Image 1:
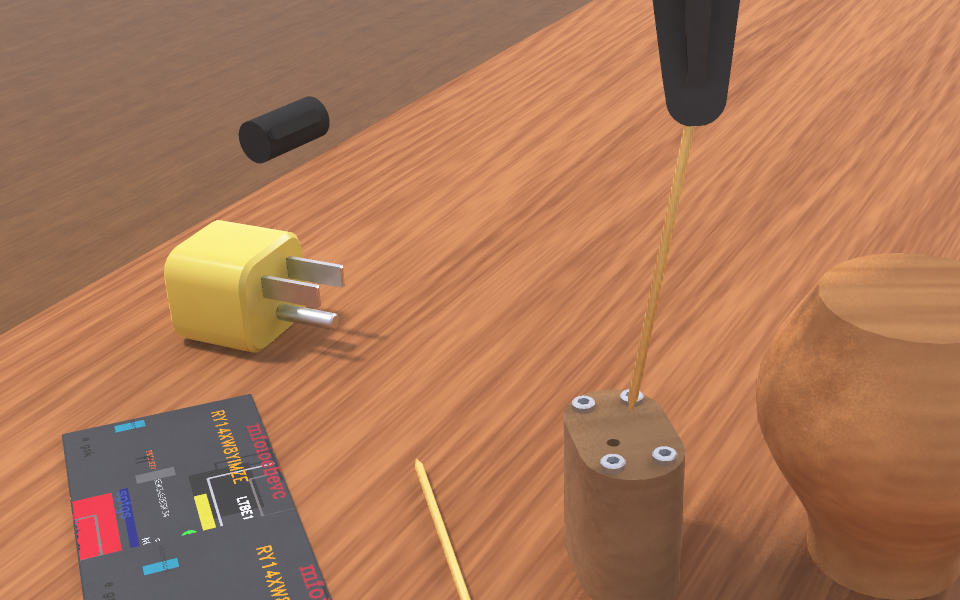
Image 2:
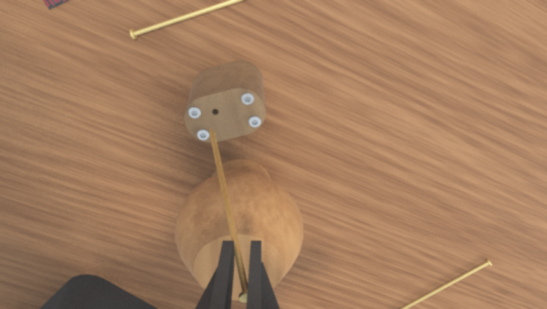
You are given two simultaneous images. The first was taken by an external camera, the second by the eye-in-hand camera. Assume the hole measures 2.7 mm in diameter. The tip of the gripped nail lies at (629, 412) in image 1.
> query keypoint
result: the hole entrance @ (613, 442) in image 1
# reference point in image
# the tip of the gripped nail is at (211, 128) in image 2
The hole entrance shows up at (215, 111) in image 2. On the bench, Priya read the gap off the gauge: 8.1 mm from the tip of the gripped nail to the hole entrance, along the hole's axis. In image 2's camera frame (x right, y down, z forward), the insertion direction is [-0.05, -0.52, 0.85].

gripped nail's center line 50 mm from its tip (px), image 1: (682, 161)
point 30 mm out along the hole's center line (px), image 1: (615, 309)
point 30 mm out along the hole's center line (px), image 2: (210, 149)
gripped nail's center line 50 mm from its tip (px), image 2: (231, 225)
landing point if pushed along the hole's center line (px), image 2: (212, 118)
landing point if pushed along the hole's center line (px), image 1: (629, 446)

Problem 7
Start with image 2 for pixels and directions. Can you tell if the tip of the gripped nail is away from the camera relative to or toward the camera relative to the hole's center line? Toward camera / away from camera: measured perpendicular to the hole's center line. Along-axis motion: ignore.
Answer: away

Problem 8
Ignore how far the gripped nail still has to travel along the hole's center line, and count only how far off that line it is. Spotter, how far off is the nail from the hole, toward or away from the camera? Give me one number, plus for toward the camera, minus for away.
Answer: -3.3 mm

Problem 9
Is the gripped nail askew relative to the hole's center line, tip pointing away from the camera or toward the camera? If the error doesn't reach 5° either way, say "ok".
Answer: toward

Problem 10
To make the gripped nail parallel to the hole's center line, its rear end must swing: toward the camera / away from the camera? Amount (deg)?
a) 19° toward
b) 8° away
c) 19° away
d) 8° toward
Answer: d

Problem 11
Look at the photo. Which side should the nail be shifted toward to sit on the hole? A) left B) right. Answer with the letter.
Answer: B

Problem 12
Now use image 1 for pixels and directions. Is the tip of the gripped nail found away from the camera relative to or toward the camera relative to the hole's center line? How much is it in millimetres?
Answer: toward, 1.2 mm

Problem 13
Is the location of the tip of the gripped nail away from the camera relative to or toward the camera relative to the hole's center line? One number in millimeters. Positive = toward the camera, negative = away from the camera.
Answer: 1.2

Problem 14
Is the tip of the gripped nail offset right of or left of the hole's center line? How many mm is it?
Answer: right, 3.1 mm

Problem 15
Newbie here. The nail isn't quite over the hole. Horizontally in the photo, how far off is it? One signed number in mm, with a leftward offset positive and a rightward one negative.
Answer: -3.1 mm
